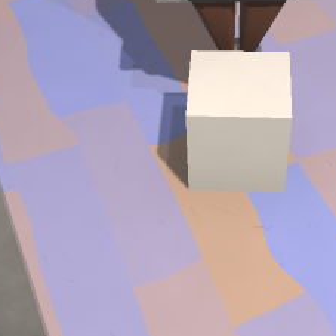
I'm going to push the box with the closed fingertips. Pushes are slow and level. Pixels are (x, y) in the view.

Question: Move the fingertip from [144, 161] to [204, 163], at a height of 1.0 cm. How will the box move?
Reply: It slides, and turns counterclockwise by about 15° (seen from above).
